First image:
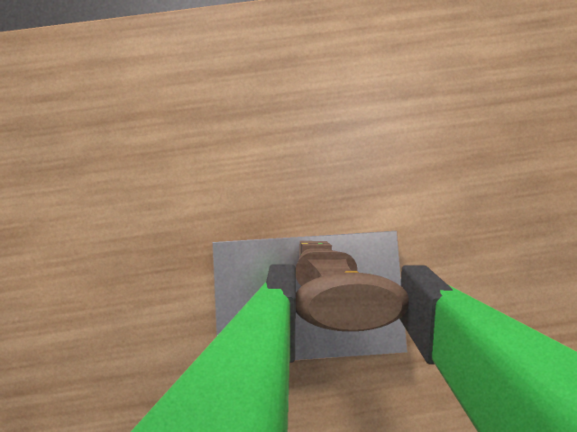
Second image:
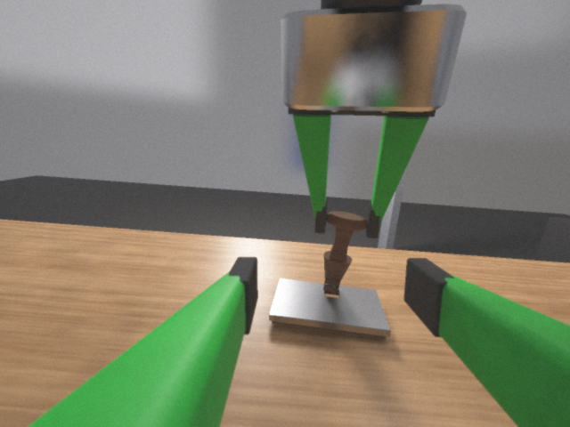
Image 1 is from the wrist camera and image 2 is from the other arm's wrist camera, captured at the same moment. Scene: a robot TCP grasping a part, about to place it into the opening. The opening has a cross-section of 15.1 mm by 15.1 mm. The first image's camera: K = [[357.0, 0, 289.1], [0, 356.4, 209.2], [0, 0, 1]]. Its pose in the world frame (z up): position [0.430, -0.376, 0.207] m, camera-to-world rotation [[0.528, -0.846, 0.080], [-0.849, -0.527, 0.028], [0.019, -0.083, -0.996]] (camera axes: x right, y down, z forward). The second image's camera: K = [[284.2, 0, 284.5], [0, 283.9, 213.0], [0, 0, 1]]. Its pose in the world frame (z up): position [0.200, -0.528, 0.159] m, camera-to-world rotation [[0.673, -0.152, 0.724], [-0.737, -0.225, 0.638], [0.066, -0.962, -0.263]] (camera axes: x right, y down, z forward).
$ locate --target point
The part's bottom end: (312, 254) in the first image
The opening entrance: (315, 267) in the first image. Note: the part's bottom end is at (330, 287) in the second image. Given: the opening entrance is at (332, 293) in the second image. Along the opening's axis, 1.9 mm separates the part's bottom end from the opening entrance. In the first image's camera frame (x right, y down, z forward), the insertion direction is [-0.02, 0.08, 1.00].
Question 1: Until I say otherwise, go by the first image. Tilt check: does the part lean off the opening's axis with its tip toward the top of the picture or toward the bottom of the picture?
up
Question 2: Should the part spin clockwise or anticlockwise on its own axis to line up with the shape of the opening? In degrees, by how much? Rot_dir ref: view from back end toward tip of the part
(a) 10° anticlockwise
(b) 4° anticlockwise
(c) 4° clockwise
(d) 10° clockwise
b
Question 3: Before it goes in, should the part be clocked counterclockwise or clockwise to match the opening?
counterclockwise
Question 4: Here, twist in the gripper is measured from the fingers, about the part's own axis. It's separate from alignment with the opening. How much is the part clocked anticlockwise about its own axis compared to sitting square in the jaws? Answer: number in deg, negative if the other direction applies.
-1
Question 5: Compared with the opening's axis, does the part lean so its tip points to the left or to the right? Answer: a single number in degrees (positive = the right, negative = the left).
-5
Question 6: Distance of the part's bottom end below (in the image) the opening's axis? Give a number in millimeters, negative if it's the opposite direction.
-7.5
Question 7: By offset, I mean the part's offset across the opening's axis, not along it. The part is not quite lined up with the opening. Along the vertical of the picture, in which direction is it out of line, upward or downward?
Upward
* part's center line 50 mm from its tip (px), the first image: (333, 279)
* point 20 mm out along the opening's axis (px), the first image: (319, 271)
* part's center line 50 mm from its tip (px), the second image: (340, 245)
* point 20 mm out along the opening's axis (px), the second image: (334, 274)
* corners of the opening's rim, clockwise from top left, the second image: (324, 288), (339, 290), (340, 298), (324, 296)
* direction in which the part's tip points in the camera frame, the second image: [-0.12, 0.90, 0.42]
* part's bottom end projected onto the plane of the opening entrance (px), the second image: (330, 289)
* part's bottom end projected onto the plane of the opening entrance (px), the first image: (312, 254)
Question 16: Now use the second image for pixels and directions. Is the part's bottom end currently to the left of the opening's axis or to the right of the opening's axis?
left
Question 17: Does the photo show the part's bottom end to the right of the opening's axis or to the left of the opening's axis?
left
